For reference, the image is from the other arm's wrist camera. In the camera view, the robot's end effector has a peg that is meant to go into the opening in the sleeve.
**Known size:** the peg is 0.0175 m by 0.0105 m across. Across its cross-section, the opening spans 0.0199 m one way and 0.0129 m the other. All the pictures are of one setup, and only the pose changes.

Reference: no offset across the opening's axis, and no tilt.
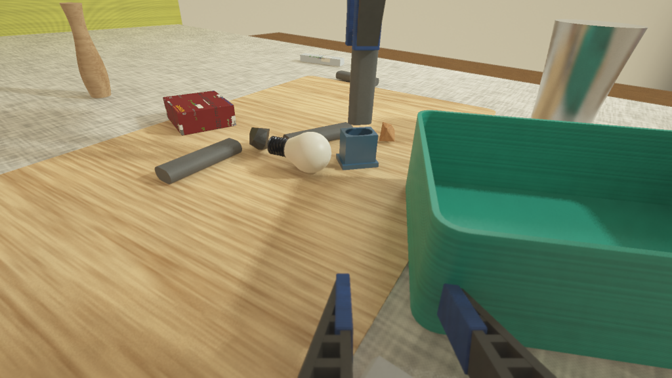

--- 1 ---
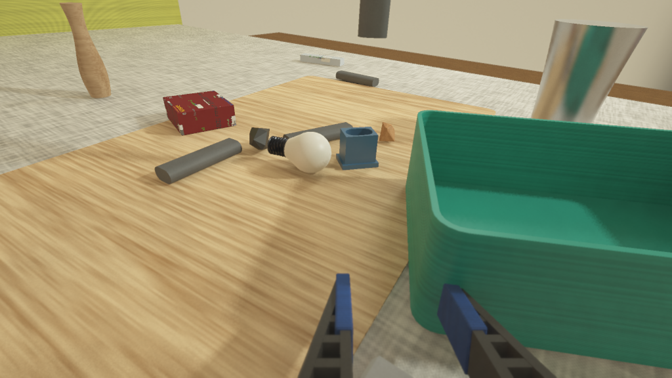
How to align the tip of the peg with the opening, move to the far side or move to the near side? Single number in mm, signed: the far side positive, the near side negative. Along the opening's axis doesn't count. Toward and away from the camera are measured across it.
11.5

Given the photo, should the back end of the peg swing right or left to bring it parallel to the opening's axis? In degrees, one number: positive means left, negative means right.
0

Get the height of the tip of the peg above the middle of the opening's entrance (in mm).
65.1

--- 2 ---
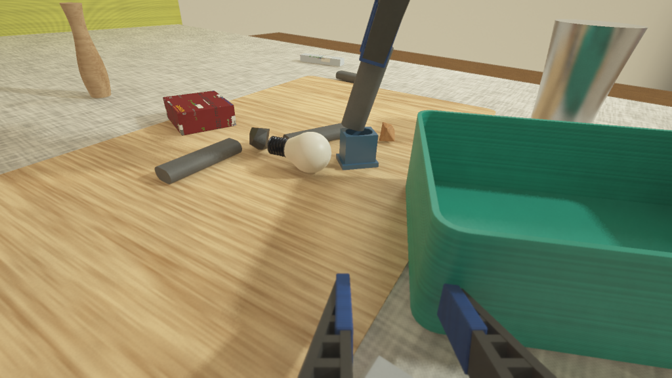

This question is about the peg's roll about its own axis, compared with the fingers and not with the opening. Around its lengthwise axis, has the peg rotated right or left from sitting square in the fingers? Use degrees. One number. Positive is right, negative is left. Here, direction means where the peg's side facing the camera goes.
0

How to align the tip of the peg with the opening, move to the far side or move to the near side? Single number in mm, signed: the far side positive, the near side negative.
-4.0

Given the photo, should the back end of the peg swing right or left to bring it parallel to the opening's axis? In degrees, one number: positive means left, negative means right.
14

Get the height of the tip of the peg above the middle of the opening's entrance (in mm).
2.4

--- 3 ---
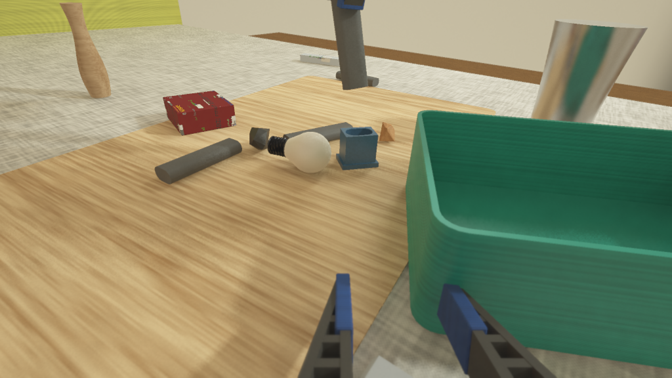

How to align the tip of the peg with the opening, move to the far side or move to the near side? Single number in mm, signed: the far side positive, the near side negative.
1.2

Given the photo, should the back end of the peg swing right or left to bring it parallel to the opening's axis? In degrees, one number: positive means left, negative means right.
-11

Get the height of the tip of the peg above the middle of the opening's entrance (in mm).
31.7

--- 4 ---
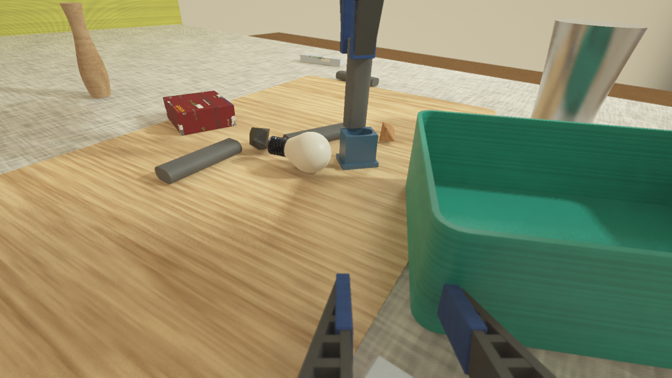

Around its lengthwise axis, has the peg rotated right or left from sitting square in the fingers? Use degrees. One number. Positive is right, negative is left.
-6

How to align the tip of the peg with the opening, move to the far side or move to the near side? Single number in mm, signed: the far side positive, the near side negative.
-9.2

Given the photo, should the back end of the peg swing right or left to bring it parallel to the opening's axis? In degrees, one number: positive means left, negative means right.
1

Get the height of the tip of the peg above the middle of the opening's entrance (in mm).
1.0

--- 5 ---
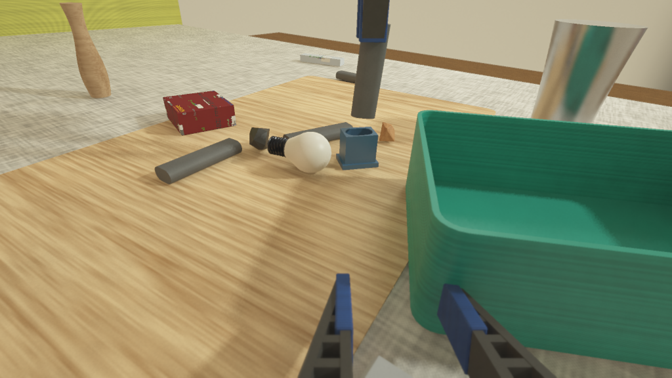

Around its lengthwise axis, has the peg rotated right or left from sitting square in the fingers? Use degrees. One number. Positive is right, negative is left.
0

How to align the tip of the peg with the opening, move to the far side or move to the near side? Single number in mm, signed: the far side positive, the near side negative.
-1.2

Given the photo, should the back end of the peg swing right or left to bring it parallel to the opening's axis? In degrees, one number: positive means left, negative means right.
4

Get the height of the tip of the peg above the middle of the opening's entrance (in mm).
11.4
